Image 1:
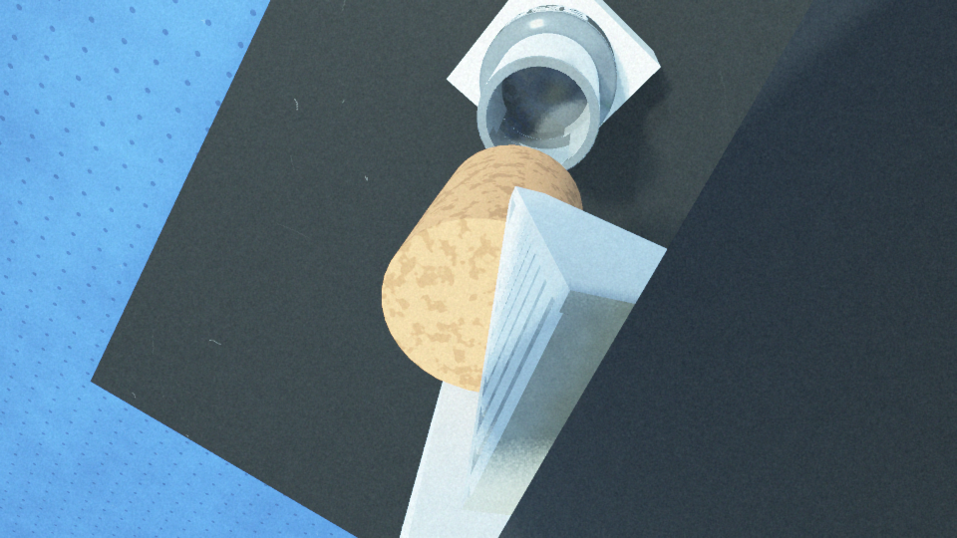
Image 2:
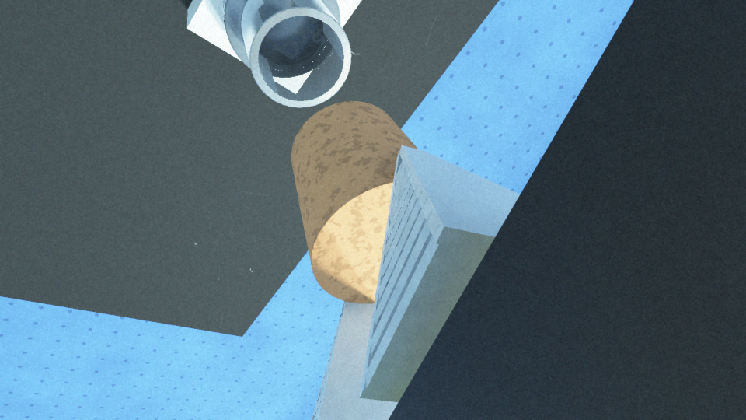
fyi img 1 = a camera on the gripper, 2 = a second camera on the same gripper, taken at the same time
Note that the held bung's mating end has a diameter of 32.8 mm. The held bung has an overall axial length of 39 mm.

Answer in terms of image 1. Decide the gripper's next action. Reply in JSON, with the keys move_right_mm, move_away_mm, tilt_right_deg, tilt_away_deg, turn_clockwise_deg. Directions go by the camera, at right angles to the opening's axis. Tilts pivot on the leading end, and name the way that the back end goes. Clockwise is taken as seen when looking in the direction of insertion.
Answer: {"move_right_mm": 0.1, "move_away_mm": 0.1, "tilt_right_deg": 0, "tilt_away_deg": 0, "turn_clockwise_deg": 0}
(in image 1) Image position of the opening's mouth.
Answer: [537, 120]
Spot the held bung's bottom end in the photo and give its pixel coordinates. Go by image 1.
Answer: [512, 211]
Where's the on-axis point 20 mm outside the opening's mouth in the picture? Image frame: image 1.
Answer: [531, 140]
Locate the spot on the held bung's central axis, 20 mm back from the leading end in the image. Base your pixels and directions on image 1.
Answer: [499, 257]
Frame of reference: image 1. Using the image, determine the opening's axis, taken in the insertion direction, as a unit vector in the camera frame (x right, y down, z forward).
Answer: [0.17, -0.52, 0.84]
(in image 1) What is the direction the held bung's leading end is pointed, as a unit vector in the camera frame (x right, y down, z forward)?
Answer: [0.17, -0.52, 0.84]
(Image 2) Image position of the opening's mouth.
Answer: [302, 60]
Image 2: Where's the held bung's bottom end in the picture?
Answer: [346, 152]
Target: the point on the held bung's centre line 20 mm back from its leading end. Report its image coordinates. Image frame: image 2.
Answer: [367, 195]
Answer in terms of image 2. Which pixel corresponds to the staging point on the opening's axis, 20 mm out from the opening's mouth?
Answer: [312, 81]
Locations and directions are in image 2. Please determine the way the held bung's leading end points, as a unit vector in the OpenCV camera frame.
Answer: [-0.29, -0.61, 0.73]
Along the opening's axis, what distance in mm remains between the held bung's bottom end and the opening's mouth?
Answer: 67.8 mm
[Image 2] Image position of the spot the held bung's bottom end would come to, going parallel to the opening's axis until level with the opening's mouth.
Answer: [302, 61]
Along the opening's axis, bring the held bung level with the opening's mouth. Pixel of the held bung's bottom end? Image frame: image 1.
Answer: [536, 119]
